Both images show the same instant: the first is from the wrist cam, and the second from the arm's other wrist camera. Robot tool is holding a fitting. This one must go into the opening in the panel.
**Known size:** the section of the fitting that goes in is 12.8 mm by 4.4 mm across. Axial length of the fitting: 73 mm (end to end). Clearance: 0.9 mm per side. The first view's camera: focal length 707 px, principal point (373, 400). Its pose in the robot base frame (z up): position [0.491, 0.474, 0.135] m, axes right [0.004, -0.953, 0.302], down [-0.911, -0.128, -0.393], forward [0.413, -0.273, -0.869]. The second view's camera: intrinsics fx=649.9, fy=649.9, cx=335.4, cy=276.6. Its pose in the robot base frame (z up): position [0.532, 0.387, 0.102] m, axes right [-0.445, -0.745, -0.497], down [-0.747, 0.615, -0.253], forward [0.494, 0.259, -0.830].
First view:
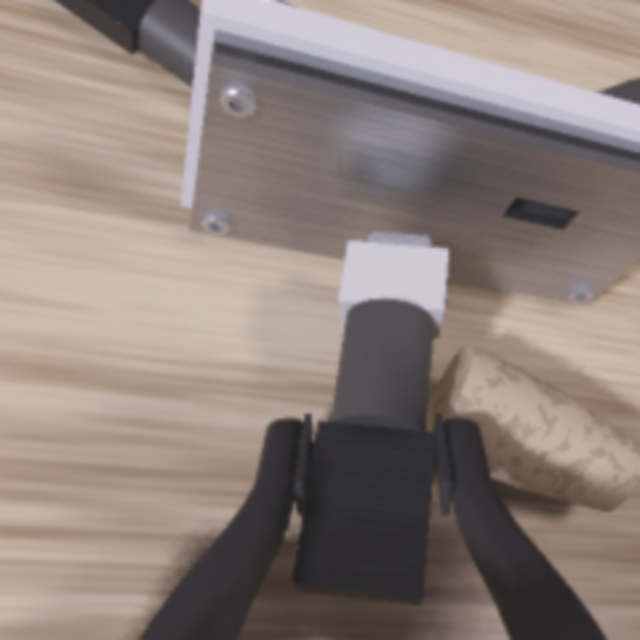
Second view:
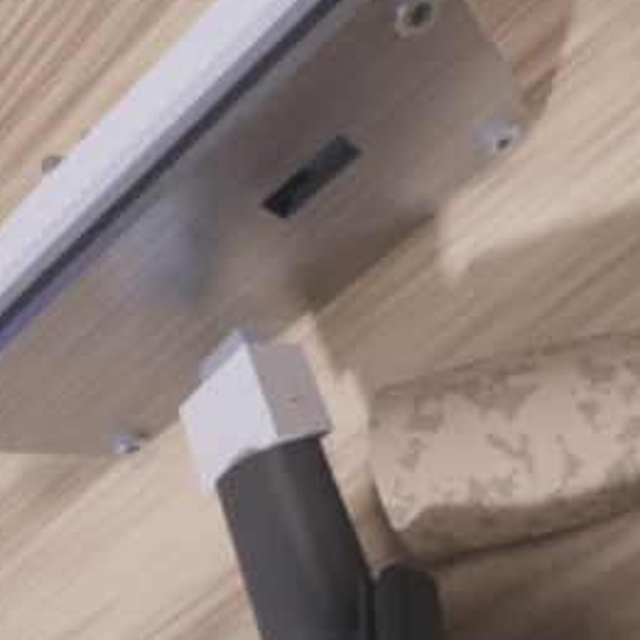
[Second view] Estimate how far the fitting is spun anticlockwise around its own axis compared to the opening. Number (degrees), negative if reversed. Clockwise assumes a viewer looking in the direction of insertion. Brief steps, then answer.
Across its tip, its midline runs from (218, 346) to (238, 346)
Matched to the opening, that would run from (220, 344) to (235, 348)
So it's rolled about 18° anticlockwise
Final answer: 18
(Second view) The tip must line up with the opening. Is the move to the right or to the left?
right
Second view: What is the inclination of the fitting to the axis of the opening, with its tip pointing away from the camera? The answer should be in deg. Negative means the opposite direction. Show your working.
Tip at (228, 346)
30 mm back along its center line: (292, 533)
If it were straight, that would be at (308, 522)
The difference has a component of 3.1 px further from the camera
At about 1.87 px/mm, that's 3.1 / 1.87 = 1.7 mm
Its rear end leans asin(1.7 / 30) = 3° that way, so its tip points nearer to the camera
Final answer: -3
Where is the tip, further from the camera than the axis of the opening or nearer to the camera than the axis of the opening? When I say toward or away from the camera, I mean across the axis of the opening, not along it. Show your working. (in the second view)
The second view: tip at (228, 346), opening at (311, 179)
The first view: tip at (400, 239), opening at (540, 214)
Let g be the gap along the axis, d the offset away from the second view's camera, and s the offset to the right in the second view
s ≈ -22.6 mm
In the second view it looks 15.0 mm out along the axis: 0.79 g + 0.61 d + 0.1 s = 15.0
In the first view it looks -28.7 mm across the axis (right is positive): -0.84 d + 0.55 s = -28.7
Solving: g = 6.9 mm, d = 19.4 mm
Final answer: further
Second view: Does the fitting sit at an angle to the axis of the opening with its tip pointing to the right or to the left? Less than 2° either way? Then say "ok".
right
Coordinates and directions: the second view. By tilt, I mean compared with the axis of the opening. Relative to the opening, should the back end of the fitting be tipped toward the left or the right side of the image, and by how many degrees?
Toward the right side, 5 degrees
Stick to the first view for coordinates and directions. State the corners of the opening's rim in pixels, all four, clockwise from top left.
(516, 197), (578, 212), (563, 229), (502, 216)
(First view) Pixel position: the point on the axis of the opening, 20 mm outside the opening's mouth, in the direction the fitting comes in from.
(549, 294)
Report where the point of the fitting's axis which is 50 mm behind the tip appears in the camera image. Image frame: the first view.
(373, 464)
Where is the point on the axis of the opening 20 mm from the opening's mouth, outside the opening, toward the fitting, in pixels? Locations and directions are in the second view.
(379, 286)
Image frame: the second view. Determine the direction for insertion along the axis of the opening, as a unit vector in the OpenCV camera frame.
[-0.45, -0.75, 0.49]
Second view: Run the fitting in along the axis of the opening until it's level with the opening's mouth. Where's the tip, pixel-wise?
(213, 313)
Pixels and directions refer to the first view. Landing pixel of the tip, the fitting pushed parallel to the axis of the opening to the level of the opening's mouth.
(399, 214)
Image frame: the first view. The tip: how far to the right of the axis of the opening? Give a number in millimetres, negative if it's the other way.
-29.4
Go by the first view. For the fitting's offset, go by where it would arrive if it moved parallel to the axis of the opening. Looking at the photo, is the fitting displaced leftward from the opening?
Yes
